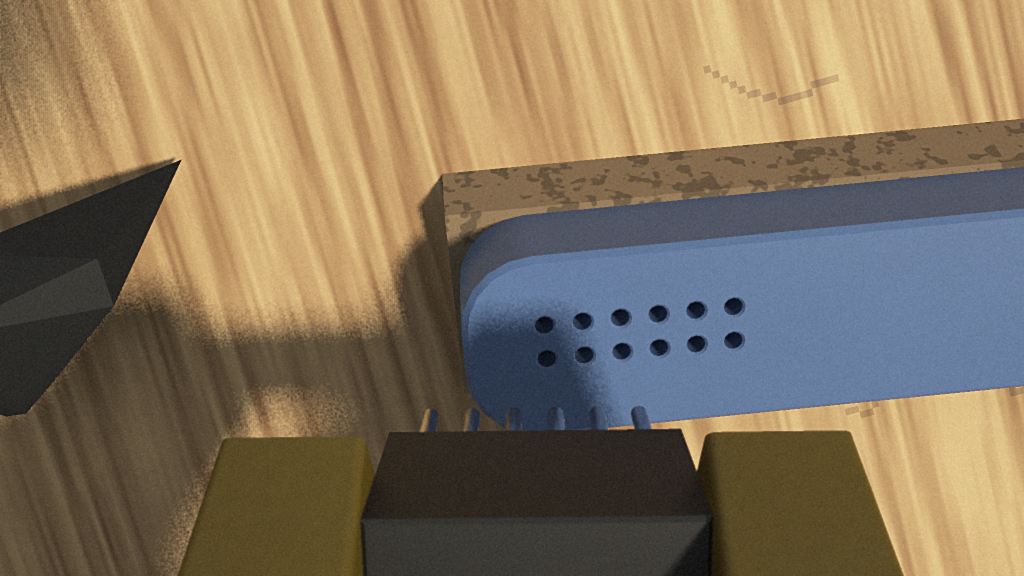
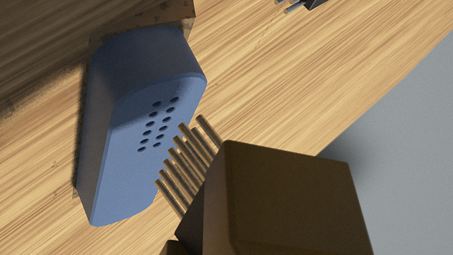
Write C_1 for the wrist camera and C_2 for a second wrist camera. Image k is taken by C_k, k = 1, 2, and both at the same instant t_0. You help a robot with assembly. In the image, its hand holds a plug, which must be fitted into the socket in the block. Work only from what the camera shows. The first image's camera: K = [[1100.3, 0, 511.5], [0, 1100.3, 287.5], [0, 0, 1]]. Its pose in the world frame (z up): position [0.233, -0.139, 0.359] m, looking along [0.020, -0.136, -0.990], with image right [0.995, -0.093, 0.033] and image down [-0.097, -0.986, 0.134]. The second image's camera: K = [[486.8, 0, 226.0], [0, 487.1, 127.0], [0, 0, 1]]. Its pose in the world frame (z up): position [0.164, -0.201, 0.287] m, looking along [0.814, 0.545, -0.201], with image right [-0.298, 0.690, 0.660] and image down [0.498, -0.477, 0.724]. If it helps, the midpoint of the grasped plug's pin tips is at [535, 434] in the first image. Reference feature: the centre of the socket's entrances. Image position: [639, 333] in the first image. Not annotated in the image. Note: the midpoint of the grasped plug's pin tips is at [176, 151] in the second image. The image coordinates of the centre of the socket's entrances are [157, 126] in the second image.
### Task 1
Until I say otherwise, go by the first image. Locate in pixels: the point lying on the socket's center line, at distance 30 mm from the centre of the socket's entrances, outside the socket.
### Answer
[712, 531]

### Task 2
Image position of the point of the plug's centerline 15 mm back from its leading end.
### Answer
[536, 511]

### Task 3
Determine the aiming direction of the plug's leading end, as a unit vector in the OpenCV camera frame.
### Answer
[0.01, -0.24, 0.97]

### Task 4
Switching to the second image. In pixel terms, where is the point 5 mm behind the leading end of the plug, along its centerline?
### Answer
[193, 174]

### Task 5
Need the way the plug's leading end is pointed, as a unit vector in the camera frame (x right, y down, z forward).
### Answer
[-0.60, -0.74, 0.30]

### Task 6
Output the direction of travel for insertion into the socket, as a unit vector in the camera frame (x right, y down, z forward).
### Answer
[-0.44, -0.83, 0.35]

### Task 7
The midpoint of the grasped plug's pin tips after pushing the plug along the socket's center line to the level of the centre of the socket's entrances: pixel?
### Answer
[152, 100]

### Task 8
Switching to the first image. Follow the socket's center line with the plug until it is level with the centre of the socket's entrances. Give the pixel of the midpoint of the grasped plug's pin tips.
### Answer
[526, 374]

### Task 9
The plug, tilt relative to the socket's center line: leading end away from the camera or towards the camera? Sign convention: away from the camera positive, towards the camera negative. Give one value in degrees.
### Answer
11

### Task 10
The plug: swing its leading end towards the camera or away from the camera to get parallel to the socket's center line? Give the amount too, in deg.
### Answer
11° towards

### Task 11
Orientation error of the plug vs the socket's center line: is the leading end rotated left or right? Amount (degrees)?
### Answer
2° right

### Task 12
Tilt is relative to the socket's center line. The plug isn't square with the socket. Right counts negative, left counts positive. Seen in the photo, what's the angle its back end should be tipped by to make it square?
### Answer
-2°

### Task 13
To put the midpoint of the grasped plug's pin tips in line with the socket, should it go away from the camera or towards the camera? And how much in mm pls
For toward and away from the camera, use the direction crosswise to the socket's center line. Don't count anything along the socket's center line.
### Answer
1.2 mm towards

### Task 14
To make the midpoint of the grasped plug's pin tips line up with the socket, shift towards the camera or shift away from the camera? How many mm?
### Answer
1.2 mm towards

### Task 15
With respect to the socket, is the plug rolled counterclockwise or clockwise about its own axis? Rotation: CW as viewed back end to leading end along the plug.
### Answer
clockwise

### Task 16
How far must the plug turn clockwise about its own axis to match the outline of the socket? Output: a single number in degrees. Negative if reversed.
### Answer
-4

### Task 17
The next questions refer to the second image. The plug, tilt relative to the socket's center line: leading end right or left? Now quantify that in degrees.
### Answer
11° left

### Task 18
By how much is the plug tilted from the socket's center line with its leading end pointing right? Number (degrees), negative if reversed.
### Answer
-11
